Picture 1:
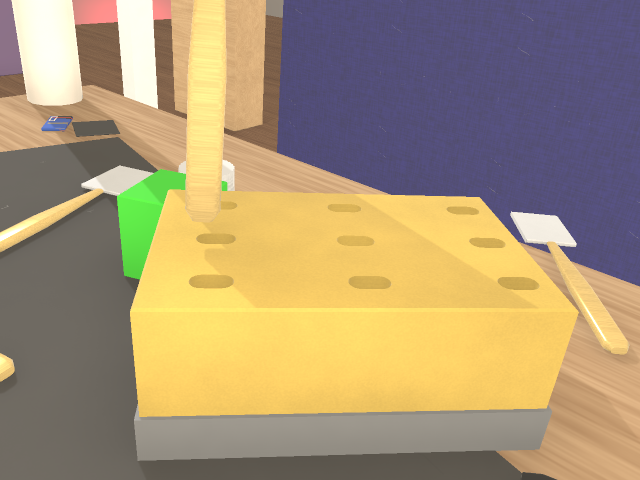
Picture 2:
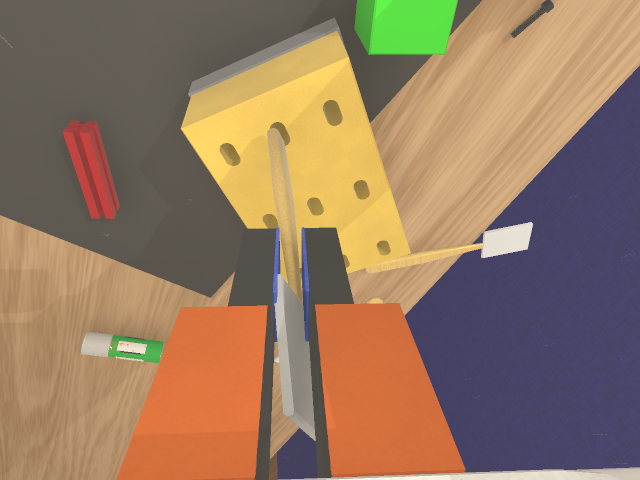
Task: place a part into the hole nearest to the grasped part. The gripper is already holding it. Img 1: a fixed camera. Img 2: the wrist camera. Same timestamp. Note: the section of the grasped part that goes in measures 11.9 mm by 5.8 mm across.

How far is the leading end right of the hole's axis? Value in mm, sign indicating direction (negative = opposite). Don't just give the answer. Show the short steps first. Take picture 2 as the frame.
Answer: Leading end at (275, 134), hole at (280, 134)
Gap along the axis ≈ 7.6 mm
Pushed straight in, it lands at (275, 127)
Its miss has a component of 4.6 px left
Scale that way ≈ 2.0 px/mm
Offset = 4.6 / 2.0 = 2.3 mm
Final answer: -2.3
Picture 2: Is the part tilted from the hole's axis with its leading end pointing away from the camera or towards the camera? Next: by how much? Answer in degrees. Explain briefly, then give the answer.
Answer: If it were straight, the part would be seen about 28° from end-on
It's seen about 30° from end-on
Its tail end leans 30 - 28 = 2° away from the camera, so its leading end points towards the camera
Final answer: towards, 2 degrees
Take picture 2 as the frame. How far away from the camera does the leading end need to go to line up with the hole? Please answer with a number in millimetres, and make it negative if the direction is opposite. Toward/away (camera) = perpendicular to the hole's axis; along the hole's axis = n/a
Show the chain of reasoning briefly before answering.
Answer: Picture 2: leading end at (275, 134), hole at (280, 134)
Picture 1: leading end at (202, 220), hole at (216, 238)
Let g be the gap along the axis, d the offset away from picture 2's camera, and s the offset to the right in picture 2
s ≈ -2.3 mm
In picture 2 it looks -0.1 mm out along the axis: 0.47 g + 0.88 d + 0.01 s = -0.1
In picture 1 it looks 6.5 mm out along the axis: 0.88 g - 0.2 d + 0.43 s = 6.5
Solving: g = 7.6 mm, d = -4.1 mm
Final answer: 4.1
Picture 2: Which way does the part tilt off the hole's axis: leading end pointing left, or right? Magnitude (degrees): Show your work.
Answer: Leading end at (275, 134)
50 mm back along its center line: (283, 198)
If it were straight, that would be at (277, 195)
The difference has a component of 5.7 px right
At about 2.54 px/mm, that's 5.7 / 2.54 = 2.2 mm
Its tail end leans asin(2.2 / 50) = 3° that way, so its leading end points left
Final answer: left, 3 degrees
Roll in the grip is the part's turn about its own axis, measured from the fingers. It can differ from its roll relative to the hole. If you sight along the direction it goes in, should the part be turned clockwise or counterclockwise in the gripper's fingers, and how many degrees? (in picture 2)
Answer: Clockwise, 23 degrees
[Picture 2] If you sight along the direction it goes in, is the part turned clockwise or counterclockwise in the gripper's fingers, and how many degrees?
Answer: Counterclockwise, 23 degrees
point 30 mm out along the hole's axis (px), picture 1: (215, 158)
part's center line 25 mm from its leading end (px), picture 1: (204, 151)
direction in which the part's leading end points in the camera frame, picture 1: [-0.11, 0.90, 0.42]
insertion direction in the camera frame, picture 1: [-0.07, 0.89, 0.45]
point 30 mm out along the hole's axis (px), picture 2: (281, 166)
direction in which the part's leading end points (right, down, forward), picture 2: [-0.12, -0.69, 0.72]
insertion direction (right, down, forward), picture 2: [-0.08, -0.67, 0.74]
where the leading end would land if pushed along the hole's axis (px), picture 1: (202, 239)
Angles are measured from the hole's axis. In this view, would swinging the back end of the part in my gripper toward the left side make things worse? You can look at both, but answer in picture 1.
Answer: No
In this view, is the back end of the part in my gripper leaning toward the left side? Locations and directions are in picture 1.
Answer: No
